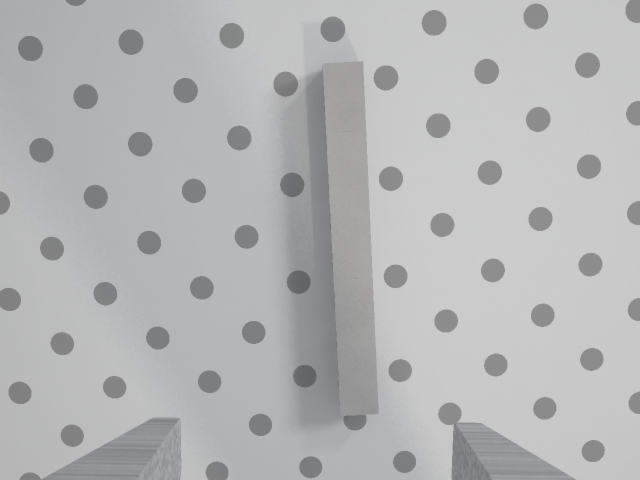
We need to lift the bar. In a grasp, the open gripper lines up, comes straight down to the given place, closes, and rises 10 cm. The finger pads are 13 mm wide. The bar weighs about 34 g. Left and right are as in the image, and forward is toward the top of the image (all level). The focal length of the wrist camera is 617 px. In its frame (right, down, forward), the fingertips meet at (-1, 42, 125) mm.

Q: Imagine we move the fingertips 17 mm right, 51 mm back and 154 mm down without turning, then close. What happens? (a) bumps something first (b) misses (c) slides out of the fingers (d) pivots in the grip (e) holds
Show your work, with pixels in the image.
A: Open fingertips: (297, 406) and (417, 408)
Their height above the table: 9 mm
Way in: clear.
The fingers overlap it by 4 mm from their tips.
Width at the pads: 17 mm
Once gripped, the pads press on it head-on.
Weight: about 34 g
Center of mass: (350, 242), 75 mm horizontally from the middle of where it's gripped
The pads can hold that.
Answer: e

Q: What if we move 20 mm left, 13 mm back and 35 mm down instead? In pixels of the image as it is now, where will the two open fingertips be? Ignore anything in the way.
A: (135, 437) and (346, 441)

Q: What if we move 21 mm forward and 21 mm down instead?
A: (199, 320) and (435, 324)

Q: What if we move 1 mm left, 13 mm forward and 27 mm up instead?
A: (130, 444) and (481, 450)

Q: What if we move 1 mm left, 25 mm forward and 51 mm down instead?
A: (216, 280) and (412, 284)

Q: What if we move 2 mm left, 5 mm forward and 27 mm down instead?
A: (199, 380) and (422, 383)

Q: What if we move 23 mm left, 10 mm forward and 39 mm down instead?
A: (127, 347) and (335, 350)

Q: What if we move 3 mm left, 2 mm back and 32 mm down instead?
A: (198, 399) and (414, 403)
